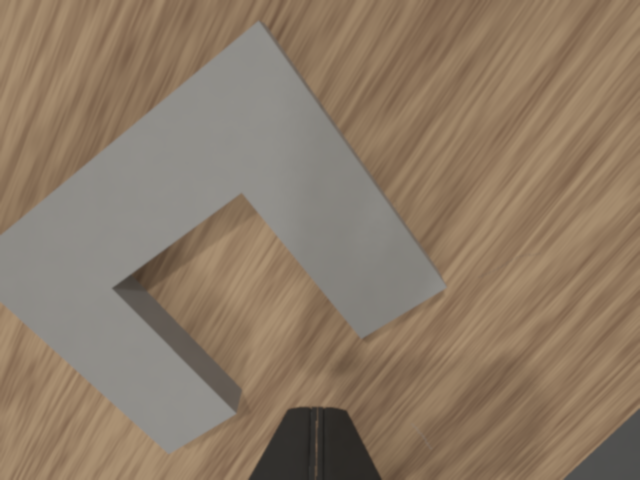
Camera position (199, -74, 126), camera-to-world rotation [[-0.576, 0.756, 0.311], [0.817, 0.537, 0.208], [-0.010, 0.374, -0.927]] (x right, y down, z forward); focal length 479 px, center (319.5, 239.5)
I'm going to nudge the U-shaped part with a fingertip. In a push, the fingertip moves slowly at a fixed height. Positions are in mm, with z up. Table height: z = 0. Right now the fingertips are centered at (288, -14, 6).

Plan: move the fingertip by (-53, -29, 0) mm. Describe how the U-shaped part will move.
It slides, and turns counterclockwise by about 20° (seen from above).

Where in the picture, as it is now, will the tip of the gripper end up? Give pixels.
(342, 235)

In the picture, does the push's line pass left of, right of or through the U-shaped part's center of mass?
Right of it

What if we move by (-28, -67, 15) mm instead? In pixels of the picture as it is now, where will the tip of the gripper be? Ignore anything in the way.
(155, 251)

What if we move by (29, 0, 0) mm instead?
(268, 467)
